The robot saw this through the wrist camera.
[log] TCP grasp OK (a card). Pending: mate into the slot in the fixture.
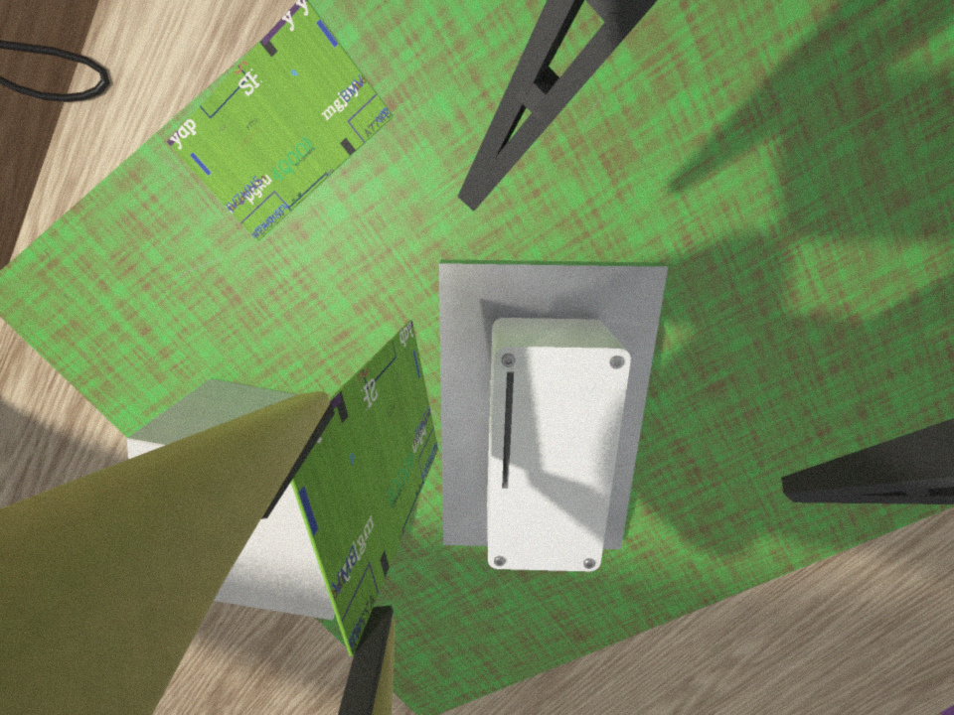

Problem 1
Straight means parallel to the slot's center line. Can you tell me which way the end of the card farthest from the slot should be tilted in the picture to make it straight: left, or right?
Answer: Right

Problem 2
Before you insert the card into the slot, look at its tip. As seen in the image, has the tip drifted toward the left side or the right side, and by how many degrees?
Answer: The right side, 8 degrees

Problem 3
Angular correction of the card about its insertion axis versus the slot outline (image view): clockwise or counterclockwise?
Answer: clockwise

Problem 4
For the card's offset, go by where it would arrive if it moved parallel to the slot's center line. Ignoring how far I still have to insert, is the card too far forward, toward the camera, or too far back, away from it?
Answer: It's too far forward.

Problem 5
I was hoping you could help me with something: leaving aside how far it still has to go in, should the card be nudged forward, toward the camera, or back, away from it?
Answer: back

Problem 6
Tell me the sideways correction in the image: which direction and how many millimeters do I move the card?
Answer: Right, 34.0 mm

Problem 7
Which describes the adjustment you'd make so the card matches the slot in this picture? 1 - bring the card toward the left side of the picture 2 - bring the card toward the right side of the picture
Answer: 2
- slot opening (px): (507, 433)
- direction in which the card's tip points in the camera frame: [0.16, -0.35, 0.92]
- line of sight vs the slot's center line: 31 degrees
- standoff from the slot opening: 9.6 mm
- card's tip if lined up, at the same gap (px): (508, 445)
